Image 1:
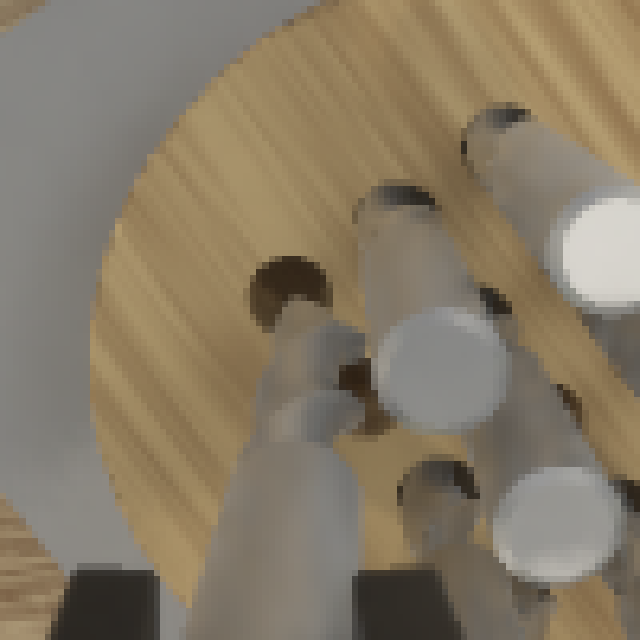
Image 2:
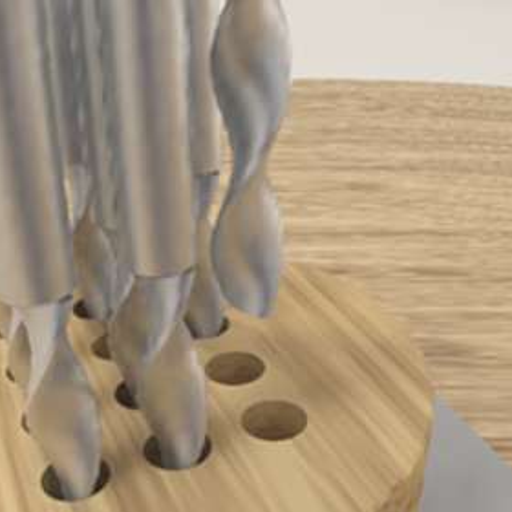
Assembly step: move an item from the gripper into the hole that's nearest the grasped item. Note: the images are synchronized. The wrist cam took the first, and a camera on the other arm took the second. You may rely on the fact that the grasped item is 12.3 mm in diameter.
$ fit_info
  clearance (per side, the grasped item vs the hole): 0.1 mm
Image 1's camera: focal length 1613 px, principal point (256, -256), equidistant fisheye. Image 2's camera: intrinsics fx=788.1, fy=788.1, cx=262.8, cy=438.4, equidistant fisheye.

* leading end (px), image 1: (322, 332)
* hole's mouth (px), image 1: (290, 297)
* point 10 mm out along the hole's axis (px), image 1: (288, 311)
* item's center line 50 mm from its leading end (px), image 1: (303, 444)
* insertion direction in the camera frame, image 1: [0.04, 0.14, 0.99]
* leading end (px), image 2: (246, 302)
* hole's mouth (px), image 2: (274, 420)
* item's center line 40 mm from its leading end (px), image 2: (251, 68)
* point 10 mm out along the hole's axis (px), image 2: (273, 375)
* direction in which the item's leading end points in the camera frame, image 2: [-0.03, 0.78, 0.63]
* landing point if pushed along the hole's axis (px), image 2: (249, 418)
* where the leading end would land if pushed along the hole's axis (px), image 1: (322, 295)
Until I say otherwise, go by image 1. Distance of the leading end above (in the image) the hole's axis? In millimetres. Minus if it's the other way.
0.3
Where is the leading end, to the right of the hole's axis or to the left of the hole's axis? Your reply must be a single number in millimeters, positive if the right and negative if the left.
4.7
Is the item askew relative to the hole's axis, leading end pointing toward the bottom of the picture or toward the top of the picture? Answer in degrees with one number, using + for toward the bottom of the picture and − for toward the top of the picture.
-1
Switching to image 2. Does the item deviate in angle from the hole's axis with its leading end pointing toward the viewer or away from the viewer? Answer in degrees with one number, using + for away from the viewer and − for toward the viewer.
0
